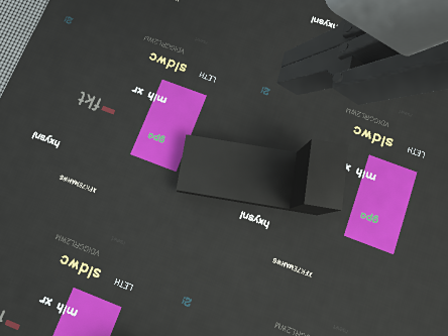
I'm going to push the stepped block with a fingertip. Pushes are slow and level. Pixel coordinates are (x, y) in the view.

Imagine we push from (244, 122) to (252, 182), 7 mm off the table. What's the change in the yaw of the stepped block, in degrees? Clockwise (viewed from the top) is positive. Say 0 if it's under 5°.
-25
